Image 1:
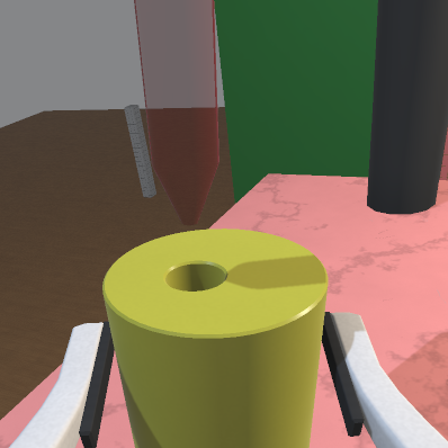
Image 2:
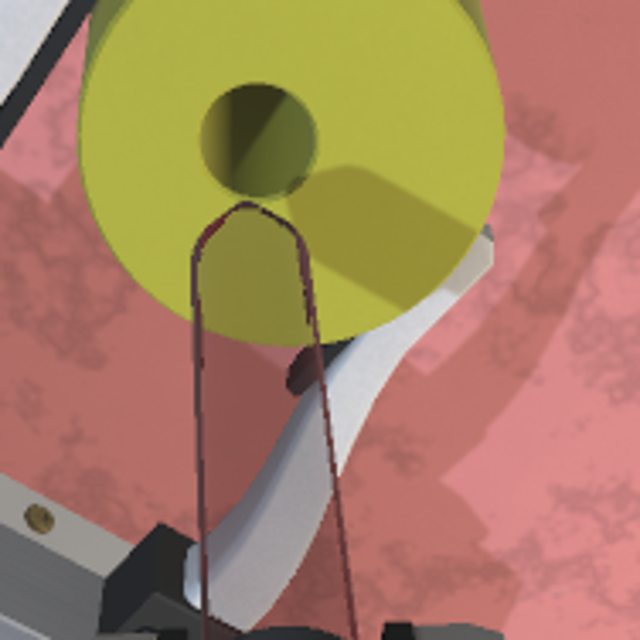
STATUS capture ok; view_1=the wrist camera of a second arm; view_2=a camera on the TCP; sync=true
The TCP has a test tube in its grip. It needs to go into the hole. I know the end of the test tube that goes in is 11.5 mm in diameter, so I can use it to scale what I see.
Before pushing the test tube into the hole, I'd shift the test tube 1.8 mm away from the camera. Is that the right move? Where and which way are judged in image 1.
Not yet. Swing the test tube's rear end 3° toward the camera, pivoting on its tip. Then make that move, and slide it straight in.
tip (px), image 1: x=189, y=222
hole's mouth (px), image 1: x=195, y=275
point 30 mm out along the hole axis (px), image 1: x=183, y=107
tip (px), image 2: x=246, y=214
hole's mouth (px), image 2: x=257, y=144
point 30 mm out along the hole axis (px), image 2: x=260, y=308
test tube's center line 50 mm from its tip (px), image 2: x=271, y=525
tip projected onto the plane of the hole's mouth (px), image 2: x=245, y=156
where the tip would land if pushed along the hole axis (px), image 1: x=194, y=279

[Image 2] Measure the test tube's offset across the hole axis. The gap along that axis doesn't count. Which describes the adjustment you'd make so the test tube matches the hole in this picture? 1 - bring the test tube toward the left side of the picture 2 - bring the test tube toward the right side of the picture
2
